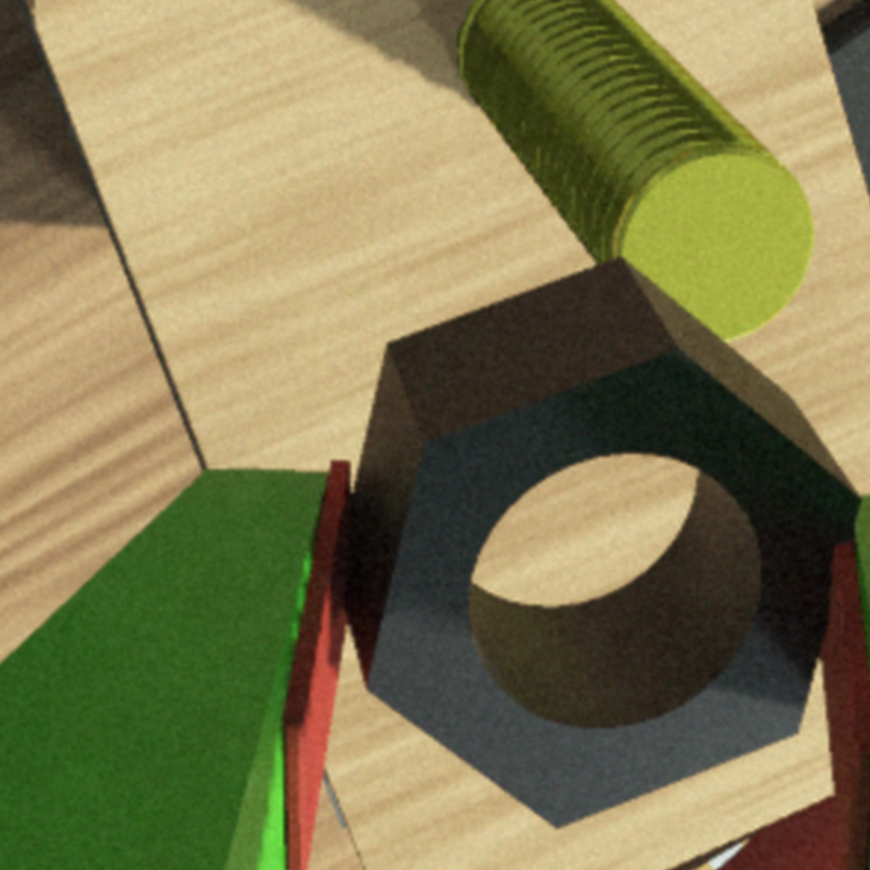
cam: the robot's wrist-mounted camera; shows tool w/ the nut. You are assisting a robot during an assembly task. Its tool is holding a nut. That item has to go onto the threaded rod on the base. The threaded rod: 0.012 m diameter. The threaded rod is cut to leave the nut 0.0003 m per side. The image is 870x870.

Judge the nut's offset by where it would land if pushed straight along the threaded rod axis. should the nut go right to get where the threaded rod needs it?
yes
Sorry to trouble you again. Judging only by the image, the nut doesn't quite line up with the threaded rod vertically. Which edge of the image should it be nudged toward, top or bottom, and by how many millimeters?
Top, 1 mm
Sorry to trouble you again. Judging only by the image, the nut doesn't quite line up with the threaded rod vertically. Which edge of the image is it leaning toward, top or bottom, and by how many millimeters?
Bottom, 1 mm
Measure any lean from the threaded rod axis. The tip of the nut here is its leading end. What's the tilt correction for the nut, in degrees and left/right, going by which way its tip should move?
3° left
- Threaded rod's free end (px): (717, 248)
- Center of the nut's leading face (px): (563, 479)
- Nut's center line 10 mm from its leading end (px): (615, 590)
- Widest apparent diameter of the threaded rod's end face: 210 px
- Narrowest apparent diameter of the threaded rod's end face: 185 px
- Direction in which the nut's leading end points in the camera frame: [-0.19, -0.22, 0.96]
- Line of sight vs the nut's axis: 30°
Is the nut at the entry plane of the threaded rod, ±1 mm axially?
No
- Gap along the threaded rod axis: 22 mm
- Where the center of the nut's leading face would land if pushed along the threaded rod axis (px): (451, 290)
